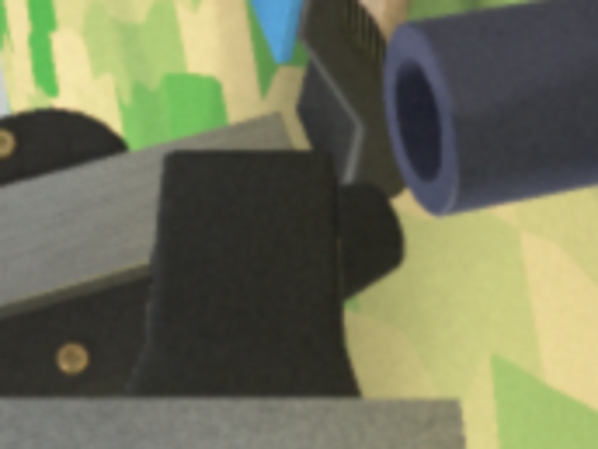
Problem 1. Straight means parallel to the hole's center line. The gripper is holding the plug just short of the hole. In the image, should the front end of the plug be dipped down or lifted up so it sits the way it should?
down
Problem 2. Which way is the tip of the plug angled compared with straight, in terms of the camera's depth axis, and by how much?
Away from the camera, 12°
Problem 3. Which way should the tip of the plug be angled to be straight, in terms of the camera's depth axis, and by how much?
Toward the camera, 12°
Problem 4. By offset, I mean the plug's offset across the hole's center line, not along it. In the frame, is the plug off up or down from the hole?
down
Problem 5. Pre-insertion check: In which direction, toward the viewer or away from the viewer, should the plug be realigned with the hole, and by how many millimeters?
Away from the viewer, 5.5 mm
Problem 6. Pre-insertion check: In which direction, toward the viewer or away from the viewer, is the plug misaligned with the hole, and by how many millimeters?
Toward the viewer, 5.5 mm
